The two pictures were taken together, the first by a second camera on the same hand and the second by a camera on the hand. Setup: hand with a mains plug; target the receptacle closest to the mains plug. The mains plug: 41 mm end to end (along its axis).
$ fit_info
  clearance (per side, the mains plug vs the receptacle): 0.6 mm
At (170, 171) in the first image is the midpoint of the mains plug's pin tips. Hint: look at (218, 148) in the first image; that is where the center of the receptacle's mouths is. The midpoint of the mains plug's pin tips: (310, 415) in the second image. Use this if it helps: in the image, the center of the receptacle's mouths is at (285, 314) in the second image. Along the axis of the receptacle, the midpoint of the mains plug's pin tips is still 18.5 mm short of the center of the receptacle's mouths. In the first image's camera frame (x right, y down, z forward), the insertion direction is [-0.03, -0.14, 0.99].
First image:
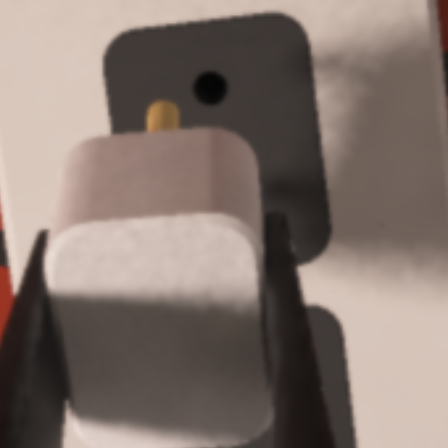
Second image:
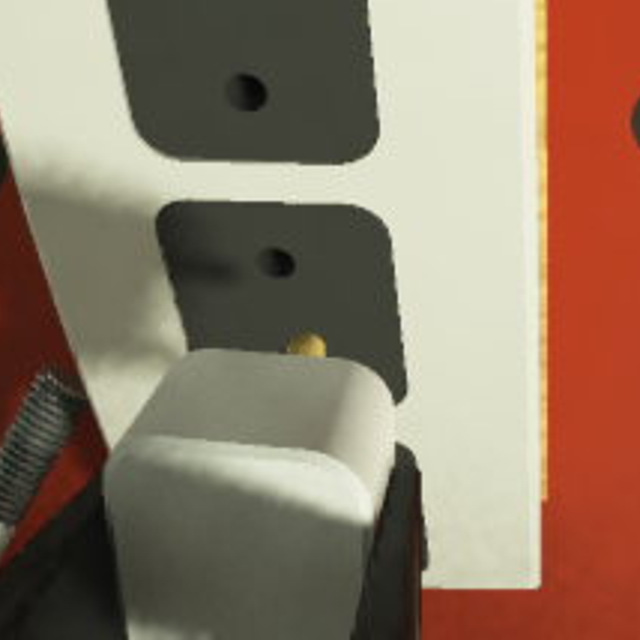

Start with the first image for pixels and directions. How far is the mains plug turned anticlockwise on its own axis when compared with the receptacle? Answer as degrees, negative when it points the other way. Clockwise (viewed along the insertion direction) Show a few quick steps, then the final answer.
Across its leading end, its midline runs from (156, 172) to (185, 170)
Matched to the receptacle, that would run from (156, 172) to (185, 169)
So it's rolled about 2° clockwise
=> -2
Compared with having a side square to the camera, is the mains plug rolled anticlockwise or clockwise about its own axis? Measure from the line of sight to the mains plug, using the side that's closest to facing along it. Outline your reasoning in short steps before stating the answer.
Across its leading end, its midline runs from (156, 172) to (185, 170)
Square to the camera, that would run from (156, 170) to (185, 171)
So it's rolled about 8° anticlockwise
=> Anticlockwise
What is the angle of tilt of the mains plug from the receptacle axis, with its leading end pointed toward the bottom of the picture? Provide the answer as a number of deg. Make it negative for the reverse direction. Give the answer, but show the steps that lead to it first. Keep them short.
Leading end at (170, 171)
30 mm back along its center line: (165, 291)
If it were straight, that would be at (158, 206)
The difference has a component of 88.4 px toward the bottom of the picture
At about 7.88 px/mm, that's 88.4 / 7.88 = 11.2 mm
Its back end leans asin(11.2 / 30) = 22° that way, so its leading end points toward the top of the picture
=> -22
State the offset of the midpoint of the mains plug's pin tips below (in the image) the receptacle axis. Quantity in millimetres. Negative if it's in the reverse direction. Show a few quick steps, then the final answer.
Leading end at (170, 171), receptacle at (218, 148)
Gap along the axis ≈ 18.5 mm
Pushed straight in, it lands at (176, 153)
Its miss has a component of 4.9 px toward the bottom of the picture
Scale that way ≈ 6.38 px/mm
Offset = 4.9 / 6.38 = 0.8 mm
=> +0.8
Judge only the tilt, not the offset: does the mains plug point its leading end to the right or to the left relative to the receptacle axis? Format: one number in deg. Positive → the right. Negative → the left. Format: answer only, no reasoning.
-1
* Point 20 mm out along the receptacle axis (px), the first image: (215, 167)
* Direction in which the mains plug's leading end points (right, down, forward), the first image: [-0.05, -0.50, 0.86]
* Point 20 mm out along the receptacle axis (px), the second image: (258, 420)
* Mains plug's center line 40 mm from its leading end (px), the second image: (242, 596)
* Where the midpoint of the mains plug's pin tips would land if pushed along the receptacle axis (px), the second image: (330, 315)
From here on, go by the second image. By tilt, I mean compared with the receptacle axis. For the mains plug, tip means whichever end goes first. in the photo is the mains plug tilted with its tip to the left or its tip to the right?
right
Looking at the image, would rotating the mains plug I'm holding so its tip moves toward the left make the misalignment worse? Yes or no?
No
